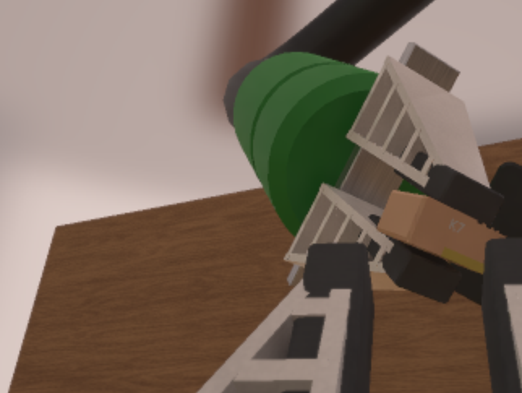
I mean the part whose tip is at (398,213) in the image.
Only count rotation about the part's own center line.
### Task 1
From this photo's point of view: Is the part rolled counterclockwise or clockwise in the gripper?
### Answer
Counterclockwise
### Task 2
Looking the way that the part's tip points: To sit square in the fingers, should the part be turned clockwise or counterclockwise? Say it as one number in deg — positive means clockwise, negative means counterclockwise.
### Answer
-12
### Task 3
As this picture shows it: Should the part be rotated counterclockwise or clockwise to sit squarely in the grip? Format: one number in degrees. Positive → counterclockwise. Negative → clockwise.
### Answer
-12
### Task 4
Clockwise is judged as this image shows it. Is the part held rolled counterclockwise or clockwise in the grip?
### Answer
Counterclockwise
